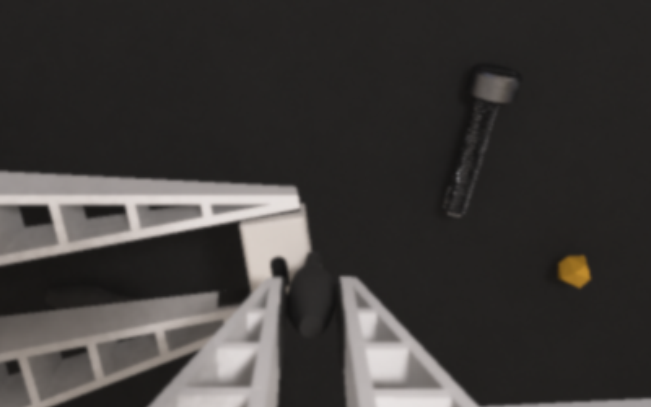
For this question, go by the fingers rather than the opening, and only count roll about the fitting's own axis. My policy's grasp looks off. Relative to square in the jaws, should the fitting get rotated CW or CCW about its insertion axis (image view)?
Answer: CCW
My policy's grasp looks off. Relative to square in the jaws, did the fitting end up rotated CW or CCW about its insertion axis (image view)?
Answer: CW
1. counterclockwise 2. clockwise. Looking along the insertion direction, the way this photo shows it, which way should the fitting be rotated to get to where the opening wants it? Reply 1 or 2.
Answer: 1
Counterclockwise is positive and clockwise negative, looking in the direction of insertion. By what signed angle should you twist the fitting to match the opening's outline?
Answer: +24.3°
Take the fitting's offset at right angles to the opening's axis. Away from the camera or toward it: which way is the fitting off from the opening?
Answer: toward
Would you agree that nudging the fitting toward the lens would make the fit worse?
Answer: Yes
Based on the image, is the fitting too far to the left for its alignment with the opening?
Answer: No
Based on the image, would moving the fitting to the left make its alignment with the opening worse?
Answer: No
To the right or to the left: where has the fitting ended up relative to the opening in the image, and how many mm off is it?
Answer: To the right, 10 mm
